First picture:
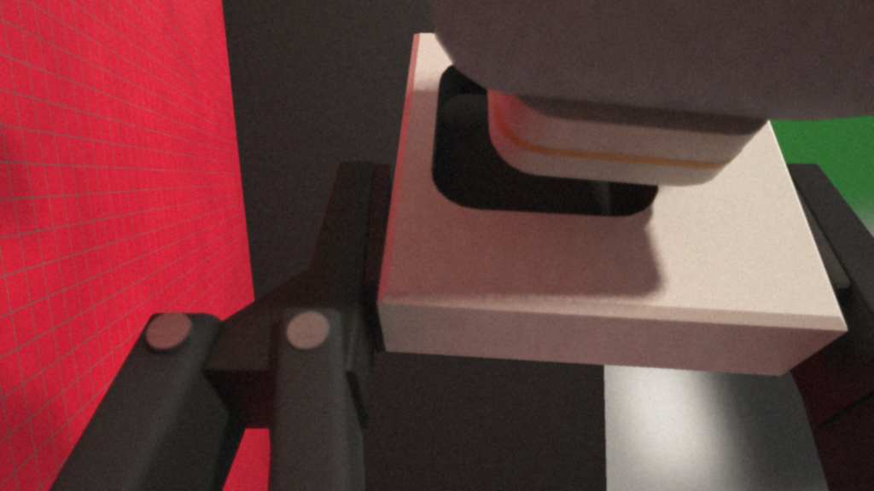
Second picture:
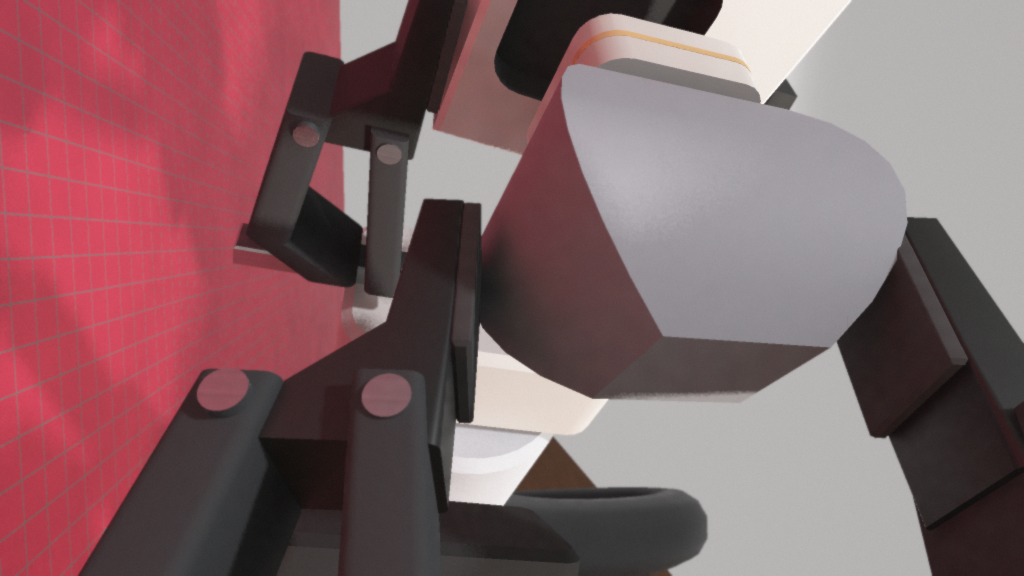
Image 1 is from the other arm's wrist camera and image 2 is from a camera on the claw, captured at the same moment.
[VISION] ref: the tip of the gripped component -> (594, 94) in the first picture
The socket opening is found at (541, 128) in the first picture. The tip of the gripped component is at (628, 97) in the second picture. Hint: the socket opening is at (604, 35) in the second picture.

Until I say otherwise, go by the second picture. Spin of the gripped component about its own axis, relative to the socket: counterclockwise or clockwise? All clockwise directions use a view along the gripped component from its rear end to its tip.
Counterclockwise
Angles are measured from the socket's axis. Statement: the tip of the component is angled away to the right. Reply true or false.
false
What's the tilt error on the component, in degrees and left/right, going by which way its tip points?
3° left
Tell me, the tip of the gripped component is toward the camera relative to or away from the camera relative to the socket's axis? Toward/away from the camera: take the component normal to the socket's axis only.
Away
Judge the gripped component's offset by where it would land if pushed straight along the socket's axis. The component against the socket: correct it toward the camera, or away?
toward the camera
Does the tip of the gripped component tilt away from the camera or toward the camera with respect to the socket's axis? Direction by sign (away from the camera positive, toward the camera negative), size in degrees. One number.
-7
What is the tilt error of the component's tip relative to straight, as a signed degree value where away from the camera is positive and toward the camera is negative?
-7°
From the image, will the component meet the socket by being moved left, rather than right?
Yes
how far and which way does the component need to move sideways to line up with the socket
2 mm left
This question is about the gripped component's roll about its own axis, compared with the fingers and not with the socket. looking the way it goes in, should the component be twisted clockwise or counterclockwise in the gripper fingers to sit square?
counterclockwise
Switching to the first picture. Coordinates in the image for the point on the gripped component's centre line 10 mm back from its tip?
(627, 29)
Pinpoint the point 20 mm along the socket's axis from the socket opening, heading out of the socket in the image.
(570, 0)
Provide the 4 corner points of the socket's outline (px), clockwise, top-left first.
(441, 54), (634, 63), (666, 219), (427, 207)
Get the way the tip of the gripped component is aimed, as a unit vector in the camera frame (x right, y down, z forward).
[-0.11, 0.48, 0.87]
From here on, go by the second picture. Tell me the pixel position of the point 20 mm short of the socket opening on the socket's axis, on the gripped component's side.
(620, 113)
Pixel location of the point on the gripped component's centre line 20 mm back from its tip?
(656, 195)
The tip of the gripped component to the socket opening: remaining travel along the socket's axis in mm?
10 mm
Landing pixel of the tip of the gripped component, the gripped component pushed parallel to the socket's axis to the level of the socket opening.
(620, 62)
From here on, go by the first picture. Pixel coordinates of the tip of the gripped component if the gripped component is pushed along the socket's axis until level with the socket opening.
(577, 147)
